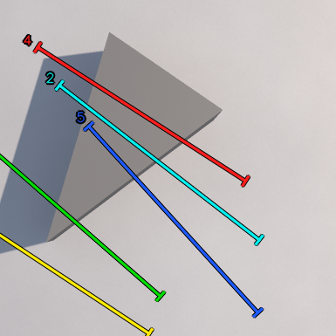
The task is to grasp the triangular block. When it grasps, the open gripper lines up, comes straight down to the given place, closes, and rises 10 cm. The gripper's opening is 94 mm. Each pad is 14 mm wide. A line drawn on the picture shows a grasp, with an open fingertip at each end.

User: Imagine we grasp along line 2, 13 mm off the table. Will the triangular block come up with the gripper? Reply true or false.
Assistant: true
